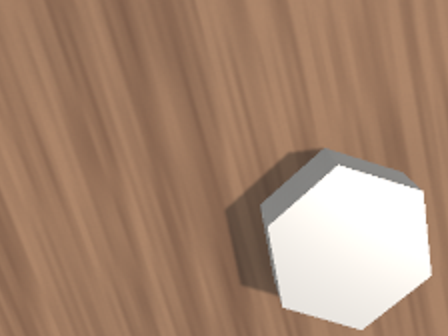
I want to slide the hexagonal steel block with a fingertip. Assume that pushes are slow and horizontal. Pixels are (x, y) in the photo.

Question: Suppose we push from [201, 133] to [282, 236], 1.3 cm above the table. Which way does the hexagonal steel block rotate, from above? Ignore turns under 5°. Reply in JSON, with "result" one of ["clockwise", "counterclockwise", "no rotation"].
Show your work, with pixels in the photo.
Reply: In the photo, it goes mostly down.
The center of mass is at [343, 239]. Projected to the push's height, it's at [346, 245].
The push's line passes left of the center of mass.
Pushing down, left of the center of mass, turns it counterclockwise.
Answer: {"result": "counterclockwise"}
